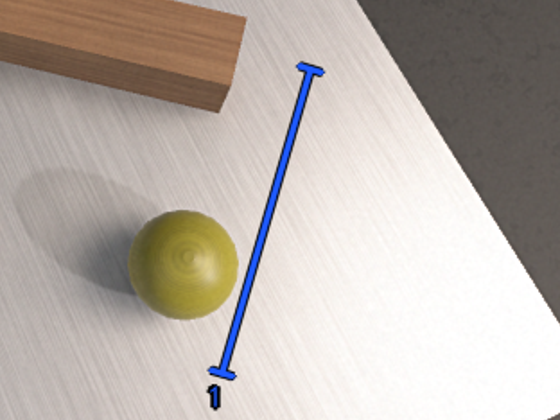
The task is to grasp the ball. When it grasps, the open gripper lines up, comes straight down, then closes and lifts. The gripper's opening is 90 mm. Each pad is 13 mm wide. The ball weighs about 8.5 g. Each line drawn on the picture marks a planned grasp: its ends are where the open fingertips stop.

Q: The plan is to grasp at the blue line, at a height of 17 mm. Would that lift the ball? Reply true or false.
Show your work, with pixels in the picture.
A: Open fingertips: [222, 373] and [310, 69]
Way in: clear.
The fingers overlap it by 7 mm from their tips.
They only catch its edge, so the first finger pushes it aside.
Answer: false
